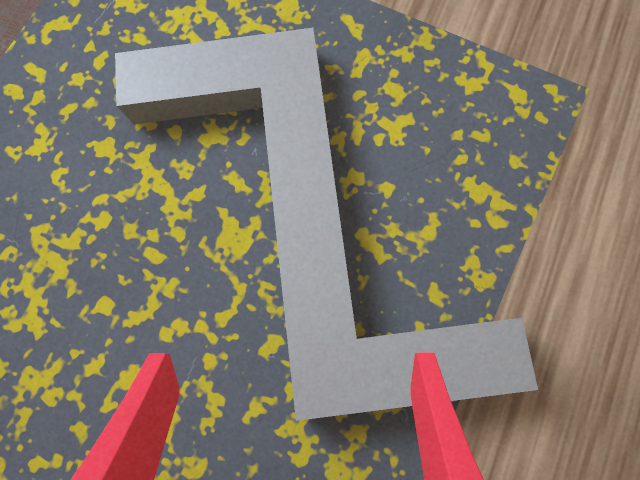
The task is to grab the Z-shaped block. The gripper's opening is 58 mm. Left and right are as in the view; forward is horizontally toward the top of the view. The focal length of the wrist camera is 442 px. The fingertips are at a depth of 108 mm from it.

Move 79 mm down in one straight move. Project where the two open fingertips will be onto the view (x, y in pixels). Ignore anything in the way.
[241, 357] and [379, 357]

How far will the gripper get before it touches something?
About 54 mm
